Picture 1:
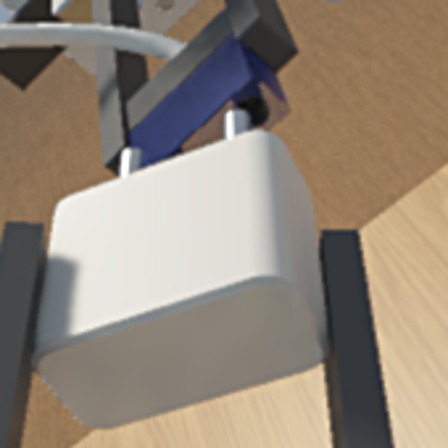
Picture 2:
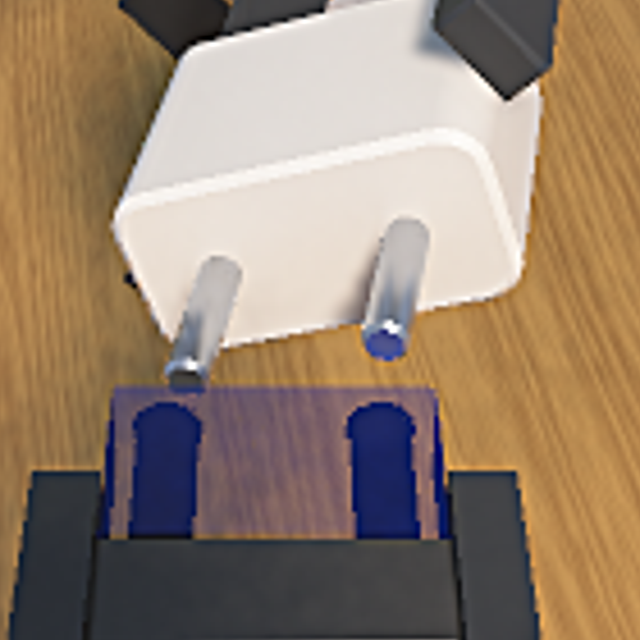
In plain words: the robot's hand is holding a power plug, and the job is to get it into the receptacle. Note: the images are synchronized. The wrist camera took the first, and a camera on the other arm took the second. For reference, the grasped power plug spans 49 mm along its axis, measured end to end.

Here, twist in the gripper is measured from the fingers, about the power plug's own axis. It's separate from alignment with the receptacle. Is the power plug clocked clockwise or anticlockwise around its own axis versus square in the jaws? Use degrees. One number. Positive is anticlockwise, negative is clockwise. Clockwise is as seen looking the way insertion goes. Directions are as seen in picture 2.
26
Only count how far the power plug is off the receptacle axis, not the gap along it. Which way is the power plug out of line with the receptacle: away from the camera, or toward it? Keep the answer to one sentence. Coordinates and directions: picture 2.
It is out of line toward the camera.
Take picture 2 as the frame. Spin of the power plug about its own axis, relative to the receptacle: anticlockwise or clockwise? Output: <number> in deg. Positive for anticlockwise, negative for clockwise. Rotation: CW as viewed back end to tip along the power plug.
-20
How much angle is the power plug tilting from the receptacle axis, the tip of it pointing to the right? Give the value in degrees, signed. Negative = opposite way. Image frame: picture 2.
-10
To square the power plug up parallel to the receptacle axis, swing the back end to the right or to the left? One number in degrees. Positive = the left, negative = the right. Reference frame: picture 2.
10
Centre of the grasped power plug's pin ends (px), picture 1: (185, 138)
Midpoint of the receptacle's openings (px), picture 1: (212, 149)
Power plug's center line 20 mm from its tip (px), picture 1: (183, 217)
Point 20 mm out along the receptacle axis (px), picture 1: (227, 215)
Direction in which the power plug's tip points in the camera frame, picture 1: [0.00, -0.64, 0.77]
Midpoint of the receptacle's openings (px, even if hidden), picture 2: (274, 429)
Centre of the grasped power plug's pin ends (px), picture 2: (283, 363)
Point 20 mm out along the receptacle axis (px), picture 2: (274, 295)
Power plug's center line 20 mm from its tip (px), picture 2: (317, 237)
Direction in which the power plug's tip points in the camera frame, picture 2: [-0.17, 0.63, -0.76]
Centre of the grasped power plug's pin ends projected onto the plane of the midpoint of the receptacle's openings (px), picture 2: (283, 377)
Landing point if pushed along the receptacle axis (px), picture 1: (184, 132)
